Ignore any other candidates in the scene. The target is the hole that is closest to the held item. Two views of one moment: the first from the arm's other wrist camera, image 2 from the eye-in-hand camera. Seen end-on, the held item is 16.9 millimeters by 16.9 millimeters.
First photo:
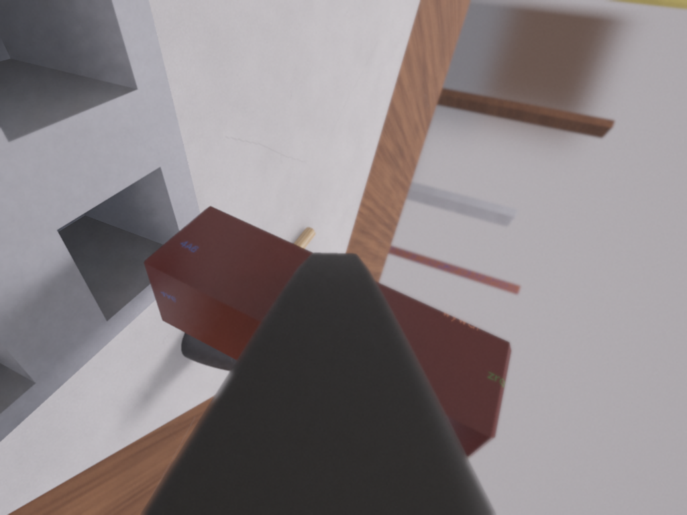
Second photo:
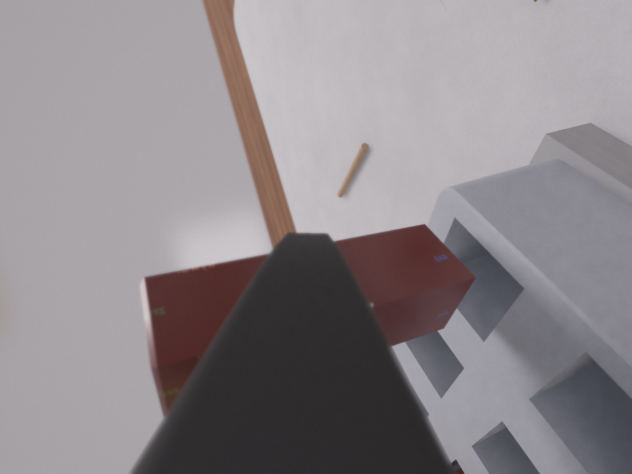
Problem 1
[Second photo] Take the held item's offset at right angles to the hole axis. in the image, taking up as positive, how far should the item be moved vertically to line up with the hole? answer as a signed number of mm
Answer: -4 mm
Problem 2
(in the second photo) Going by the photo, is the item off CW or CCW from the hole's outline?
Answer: It's off 3° CCW.
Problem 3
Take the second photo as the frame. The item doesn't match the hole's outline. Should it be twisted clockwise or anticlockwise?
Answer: clockwise
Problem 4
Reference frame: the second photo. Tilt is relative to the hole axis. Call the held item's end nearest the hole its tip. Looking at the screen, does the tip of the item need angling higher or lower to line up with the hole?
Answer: Higher
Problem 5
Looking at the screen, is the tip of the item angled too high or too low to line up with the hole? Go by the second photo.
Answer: Too low
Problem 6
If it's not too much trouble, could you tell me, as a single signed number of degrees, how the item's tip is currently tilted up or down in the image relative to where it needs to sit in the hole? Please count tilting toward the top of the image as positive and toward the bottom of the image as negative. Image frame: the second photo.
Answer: -4°
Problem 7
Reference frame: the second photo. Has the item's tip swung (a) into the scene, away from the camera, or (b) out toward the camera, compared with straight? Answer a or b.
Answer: a
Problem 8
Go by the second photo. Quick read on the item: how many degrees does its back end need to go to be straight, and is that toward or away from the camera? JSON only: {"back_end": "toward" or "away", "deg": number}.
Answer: {"back_end": "away", "deg": 7}
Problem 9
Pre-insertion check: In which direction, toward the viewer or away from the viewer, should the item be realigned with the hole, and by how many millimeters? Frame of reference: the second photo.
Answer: Away from the viewer, 2 mm
